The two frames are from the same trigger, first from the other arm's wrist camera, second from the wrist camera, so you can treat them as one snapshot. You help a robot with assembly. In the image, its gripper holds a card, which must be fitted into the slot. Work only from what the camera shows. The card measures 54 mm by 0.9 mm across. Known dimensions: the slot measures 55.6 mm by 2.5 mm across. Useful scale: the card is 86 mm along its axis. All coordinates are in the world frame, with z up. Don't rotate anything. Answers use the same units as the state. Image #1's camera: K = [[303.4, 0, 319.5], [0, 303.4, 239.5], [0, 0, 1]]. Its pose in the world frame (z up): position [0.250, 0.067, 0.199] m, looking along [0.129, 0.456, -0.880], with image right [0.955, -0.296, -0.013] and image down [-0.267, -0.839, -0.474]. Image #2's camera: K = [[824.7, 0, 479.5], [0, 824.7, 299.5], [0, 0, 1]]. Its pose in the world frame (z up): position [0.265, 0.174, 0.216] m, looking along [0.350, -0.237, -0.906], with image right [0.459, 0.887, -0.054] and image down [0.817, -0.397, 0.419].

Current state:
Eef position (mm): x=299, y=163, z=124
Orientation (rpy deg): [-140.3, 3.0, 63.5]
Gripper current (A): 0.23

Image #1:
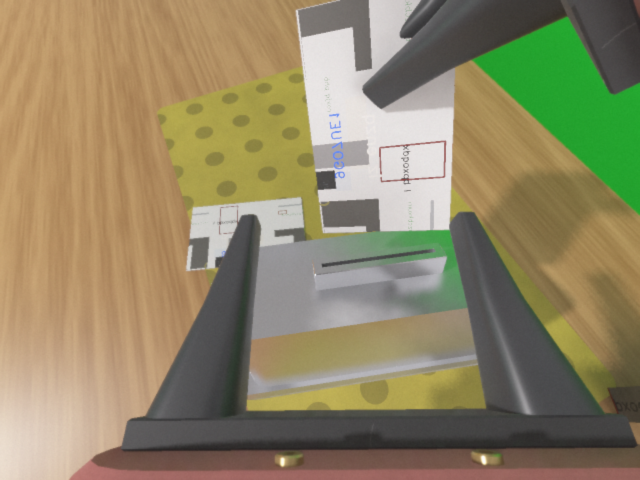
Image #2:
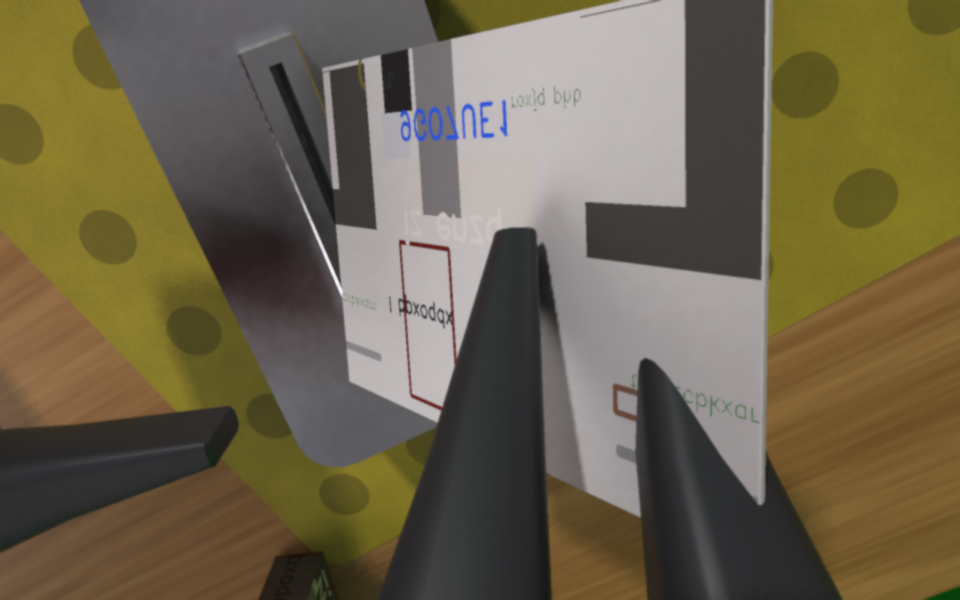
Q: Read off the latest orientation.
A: [-140.3, 3.0, 63.5]
